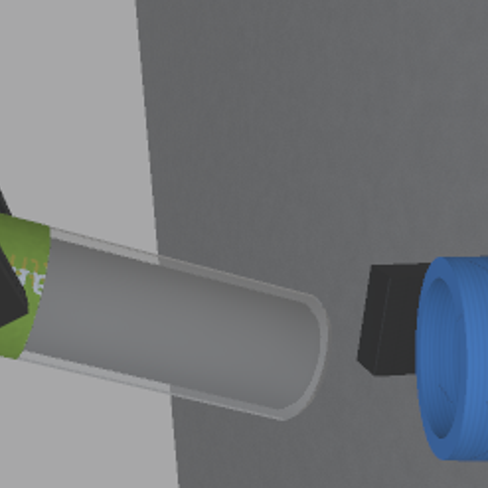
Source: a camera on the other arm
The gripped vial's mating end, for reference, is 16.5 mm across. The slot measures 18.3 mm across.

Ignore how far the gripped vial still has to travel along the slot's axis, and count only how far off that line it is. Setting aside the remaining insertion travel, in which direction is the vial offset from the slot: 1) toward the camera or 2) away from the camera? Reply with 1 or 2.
2

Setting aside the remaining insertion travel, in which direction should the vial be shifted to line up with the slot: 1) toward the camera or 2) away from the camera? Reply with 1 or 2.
1

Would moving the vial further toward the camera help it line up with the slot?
Yes

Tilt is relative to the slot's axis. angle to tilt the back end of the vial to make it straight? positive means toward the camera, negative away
-22°

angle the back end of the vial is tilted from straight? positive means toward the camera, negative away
+22°

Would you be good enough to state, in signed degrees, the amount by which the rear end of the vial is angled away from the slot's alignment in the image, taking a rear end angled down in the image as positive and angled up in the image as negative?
-12°

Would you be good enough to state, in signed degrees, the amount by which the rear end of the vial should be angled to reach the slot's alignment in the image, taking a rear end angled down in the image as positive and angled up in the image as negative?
+12°

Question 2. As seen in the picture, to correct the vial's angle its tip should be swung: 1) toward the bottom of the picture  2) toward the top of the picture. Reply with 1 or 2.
2
